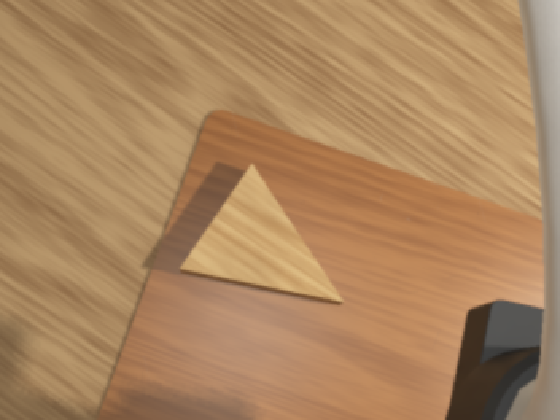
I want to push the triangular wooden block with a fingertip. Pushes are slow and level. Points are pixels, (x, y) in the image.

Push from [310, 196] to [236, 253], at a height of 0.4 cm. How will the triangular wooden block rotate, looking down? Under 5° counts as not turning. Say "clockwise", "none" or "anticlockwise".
anticlockwise
